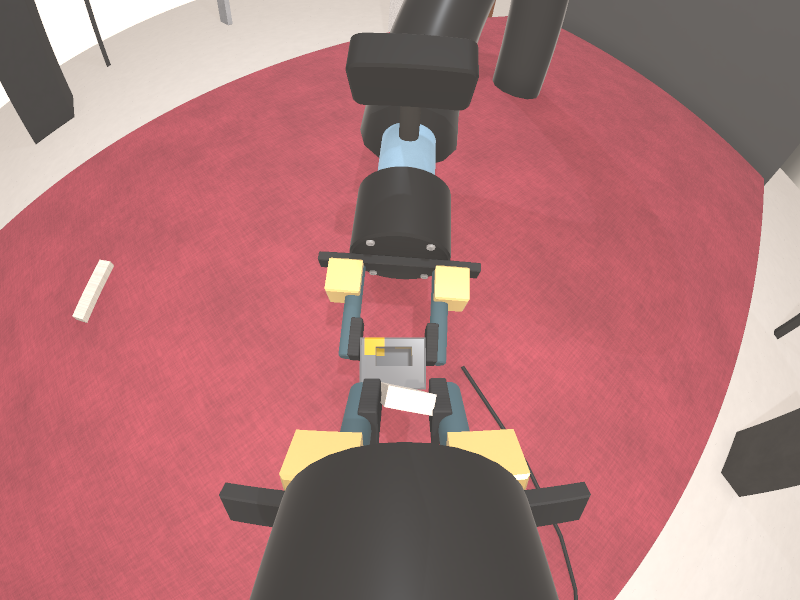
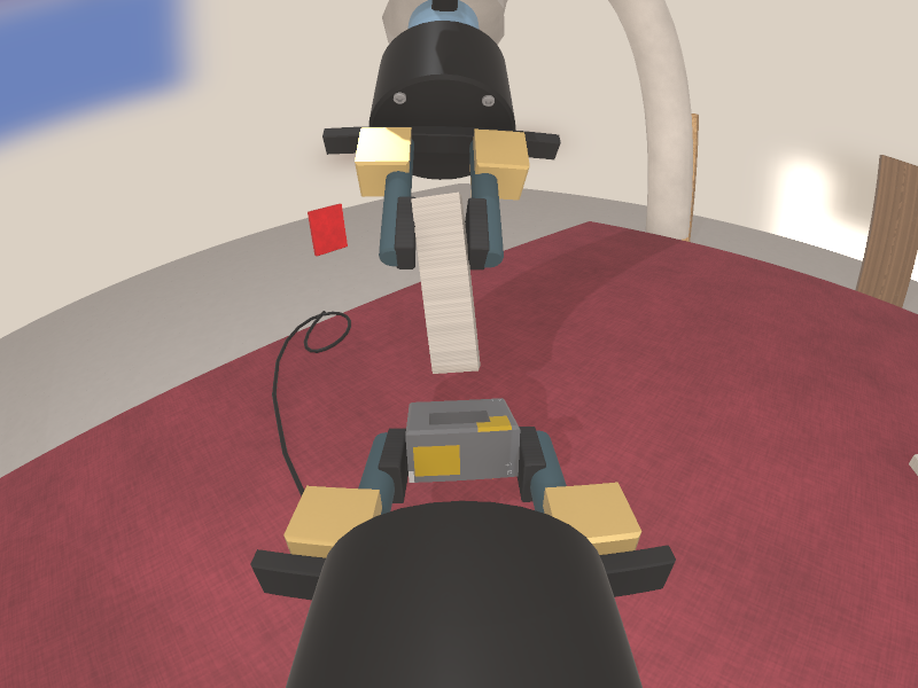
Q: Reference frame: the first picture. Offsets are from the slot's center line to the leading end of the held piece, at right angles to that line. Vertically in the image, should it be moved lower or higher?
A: Higher
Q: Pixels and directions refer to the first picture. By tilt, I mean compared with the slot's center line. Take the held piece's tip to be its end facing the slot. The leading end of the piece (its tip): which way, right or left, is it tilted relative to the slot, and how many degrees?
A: Left, 5°
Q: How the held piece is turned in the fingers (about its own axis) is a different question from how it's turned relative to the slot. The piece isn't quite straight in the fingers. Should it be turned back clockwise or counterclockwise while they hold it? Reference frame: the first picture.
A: It should be turned back counterclockwise, 12 degrees.
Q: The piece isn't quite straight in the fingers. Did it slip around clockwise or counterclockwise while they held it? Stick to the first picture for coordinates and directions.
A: It slipped around clockwise, 12 degrees.
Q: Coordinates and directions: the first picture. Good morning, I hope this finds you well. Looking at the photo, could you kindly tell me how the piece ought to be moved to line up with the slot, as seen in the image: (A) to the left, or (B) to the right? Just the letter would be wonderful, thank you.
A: B
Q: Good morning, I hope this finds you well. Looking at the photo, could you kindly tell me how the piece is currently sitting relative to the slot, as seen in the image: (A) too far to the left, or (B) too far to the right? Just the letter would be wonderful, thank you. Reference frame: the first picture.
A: A
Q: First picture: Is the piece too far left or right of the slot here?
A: left
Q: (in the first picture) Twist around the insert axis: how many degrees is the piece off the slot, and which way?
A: 12°, clockwise
